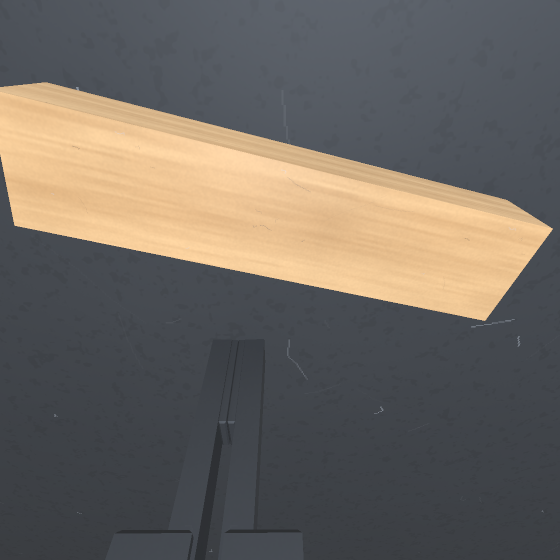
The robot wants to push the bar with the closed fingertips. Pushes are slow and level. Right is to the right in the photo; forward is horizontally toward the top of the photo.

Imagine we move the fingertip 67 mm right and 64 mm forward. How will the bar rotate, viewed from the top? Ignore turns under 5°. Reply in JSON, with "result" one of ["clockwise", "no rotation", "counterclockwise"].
{"result": "counterclockwise"}

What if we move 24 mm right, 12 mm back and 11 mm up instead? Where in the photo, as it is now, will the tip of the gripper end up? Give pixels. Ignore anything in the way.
(300, 392)
